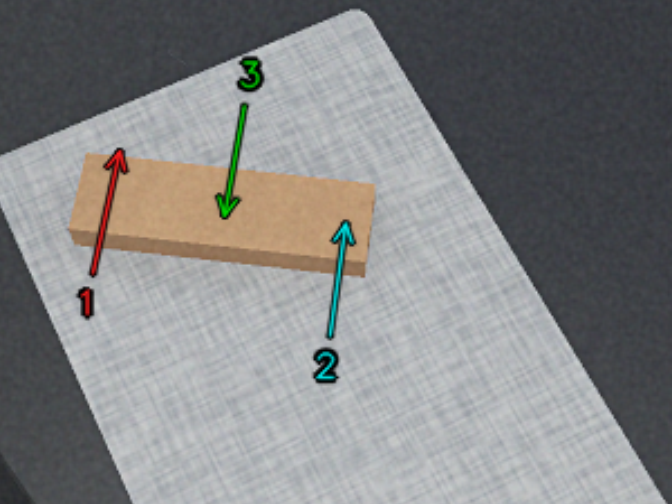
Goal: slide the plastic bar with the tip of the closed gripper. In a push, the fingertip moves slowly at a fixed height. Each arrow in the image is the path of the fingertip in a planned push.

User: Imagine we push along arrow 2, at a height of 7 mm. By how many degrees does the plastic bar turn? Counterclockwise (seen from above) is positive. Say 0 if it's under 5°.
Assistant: 23
